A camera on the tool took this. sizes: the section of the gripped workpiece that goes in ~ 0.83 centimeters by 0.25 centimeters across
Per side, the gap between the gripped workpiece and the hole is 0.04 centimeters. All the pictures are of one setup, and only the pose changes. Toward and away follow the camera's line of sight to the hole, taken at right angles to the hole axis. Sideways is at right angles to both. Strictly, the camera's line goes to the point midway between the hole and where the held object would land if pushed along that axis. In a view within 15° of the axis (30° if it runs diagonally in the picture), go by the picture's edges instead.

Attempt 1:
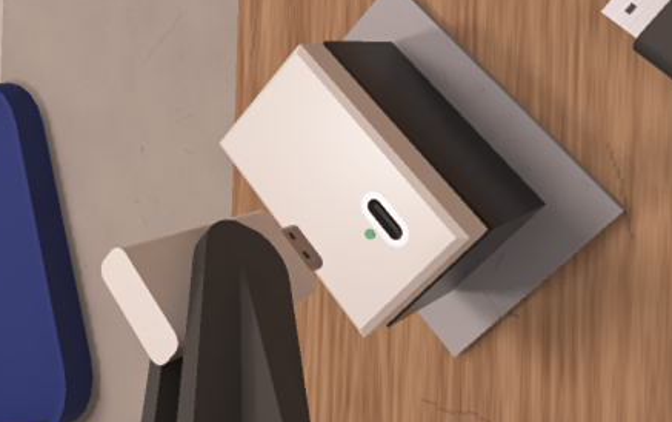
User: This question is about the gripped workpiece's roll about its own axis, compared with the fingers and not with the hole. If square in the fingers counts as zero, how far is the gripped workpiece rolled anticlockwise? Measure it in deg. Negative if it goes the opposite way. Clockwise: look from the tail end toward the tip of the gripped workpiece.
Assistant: 0
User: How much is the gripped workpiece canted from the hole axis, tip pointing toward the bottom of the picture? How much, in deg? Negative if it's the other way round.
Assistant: 0

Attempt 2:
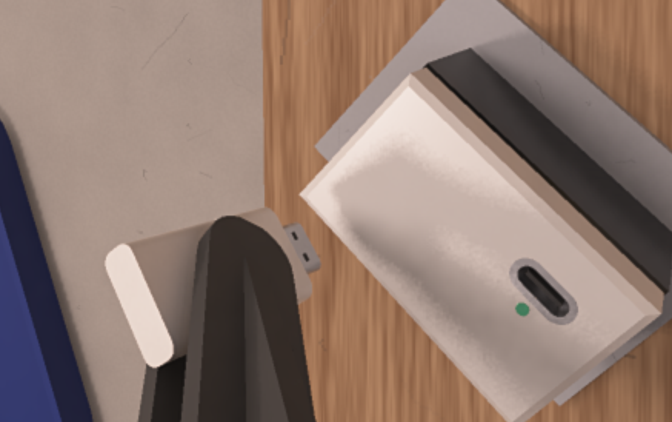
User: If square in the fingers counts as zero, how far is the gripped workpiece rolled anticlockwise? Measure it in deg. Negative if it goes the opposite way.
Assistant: -11
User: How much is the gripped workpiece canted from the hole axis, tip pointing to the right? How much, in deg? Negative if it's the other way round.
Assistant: 8

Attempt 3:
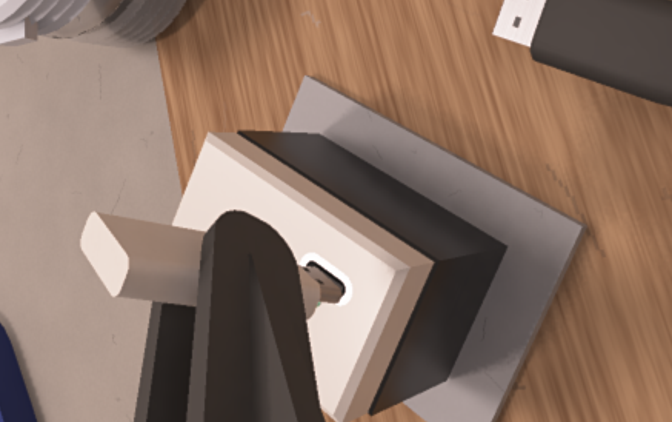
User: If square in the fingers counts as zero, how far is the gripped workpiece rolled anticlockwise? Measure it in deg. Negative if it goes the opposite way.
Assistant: 25
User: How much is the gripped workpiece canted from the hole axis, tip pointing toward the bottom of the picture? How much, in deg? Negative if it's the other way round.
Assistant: 14

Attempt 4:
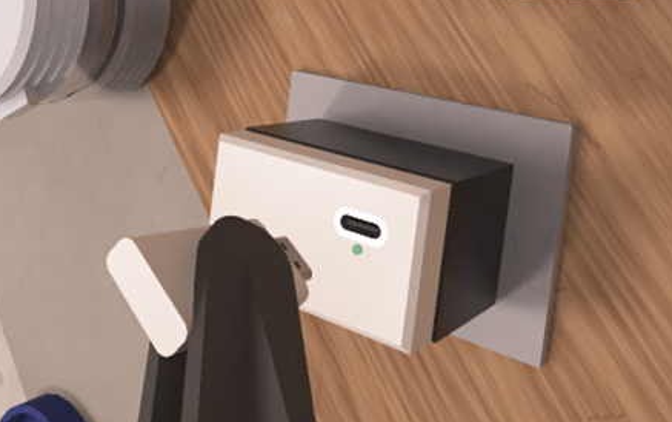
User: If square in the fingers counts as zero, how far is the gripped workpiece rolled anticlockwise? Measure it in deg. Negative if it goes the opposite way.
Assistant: 0
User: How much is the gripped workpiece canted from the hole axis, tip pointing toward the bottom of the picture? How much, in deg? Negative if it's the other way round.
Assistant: 3

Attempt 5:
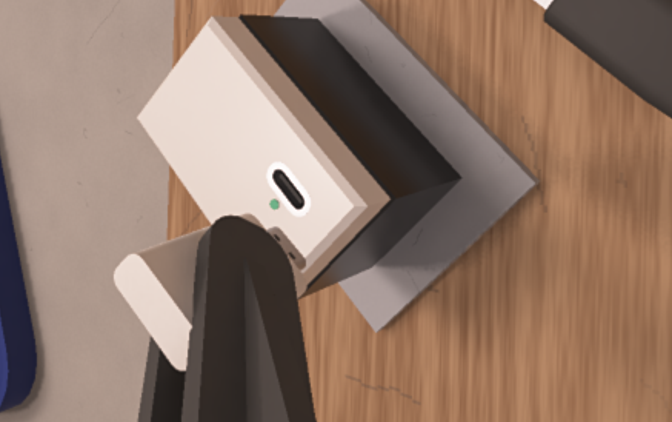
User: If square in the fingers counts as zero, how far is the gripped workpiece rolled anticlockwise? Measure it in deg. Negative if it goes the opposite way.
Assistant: 0
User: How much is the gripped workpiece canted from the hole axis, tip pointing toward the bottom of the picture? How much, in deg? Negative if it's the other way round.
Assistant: -3

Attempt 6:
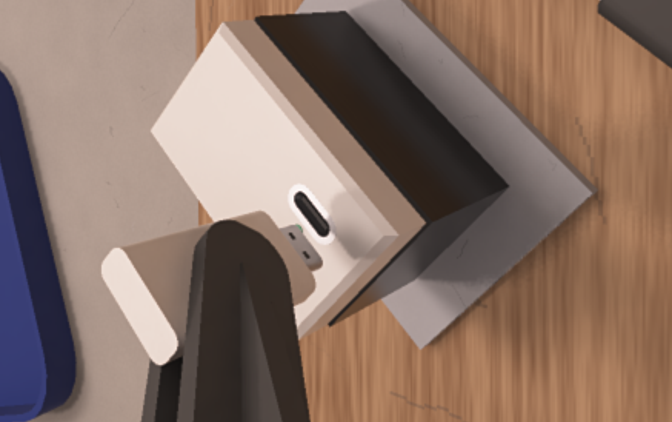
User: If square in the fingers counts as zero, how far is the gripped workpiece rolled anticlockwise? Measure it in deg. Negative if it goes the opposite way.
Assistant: 0
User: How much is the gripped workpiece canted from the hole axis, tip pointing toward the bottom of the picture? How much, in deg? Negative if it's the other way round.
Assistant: 2

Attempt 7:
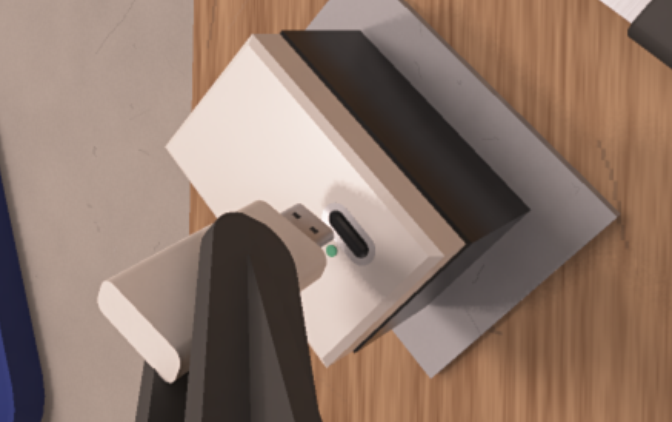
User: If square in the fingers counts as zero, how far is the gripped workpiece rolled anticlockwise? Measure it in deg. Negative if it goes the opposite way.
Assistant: 13
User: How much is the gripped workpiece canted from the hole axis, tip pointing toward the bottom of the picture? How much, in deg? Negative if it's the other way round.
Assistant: -7

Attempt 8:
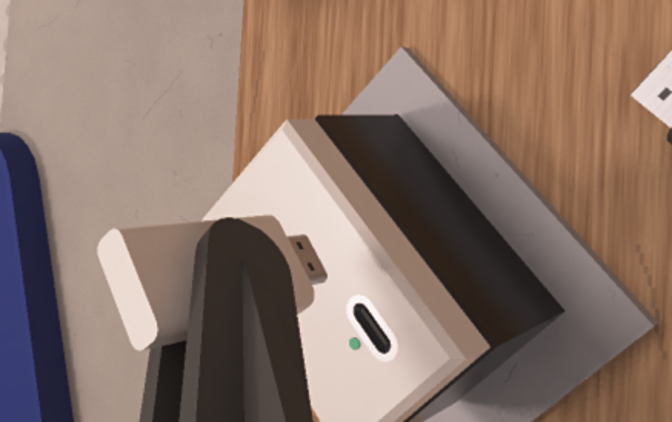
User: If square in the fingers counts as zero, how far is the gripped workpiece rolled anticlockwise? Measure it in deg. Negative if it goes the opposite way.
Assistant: -6
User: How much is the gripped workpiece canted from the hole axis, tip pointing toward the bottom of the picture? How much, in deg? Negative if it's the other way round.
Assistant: 2
